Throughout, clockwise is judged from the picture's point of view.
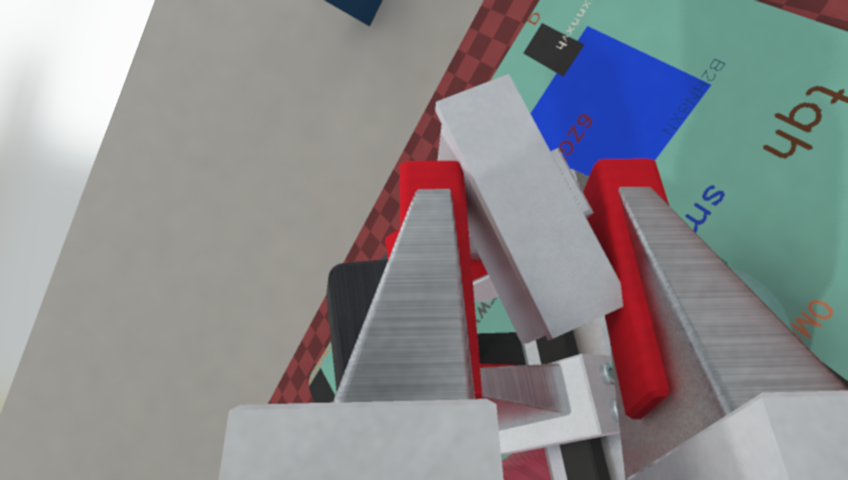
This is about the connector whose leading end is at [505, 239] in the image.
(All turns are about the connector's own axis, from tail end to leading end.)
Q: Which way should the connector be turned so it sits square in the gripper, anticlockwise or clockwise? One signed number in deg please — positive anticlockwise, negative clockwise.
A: -23
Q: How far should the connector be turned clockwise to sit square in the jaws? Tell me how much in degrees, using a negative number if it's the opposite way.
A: 23
